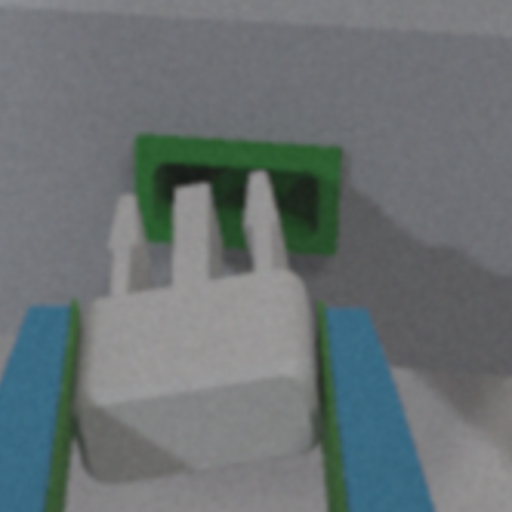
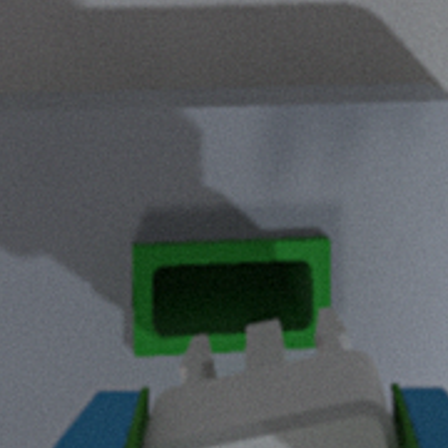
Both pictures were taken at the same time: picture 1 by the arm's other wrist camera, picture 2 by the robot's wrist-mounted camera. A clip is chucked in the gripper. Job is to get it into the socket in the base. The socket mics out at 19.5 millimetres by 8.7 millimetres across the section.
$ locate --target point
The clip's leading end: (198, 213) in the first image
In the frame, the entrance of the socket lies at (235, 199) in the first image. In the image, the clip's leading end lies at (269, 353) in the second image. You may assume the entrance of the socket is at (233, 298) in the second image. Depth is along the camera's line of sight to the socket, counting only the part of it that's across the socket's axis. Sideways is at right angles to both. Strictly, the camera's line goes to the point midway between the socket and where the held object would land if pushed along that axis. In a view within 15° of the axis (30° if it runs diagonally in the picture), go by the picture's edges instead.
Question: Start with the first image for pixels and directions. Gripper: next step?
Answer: Swing the clip's tail end 7 deg to the left, pivoting on its tip. Roll it 12 deg clockwise, as seen from its tail end. Shift the clip 3.7 mm to the right and 3.2 mm away from the viewer. Then push it straight in.
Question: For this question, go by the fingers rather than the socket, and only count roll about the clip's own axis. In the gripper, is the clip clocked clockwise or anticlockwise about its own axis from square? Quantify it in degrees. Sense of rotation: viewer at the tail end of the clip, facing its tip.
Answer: 12 deg anticlockwise
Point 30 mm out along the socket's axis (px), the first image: (202, 346)
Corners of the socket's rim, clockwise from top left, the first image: (152, 161), (320, 172), (318, 238), (153, 226)
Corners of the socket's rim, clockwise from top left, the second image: (151, 265), (312, 258), (313, 330), (152, 338)
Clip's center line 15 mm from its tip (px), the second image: (270, 397)
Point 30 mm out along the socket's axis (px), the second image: (264, 376)
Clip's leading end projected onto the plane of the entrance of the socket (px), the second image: (258, 328)
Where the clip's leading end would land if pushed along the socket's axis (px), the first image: (210, 169)
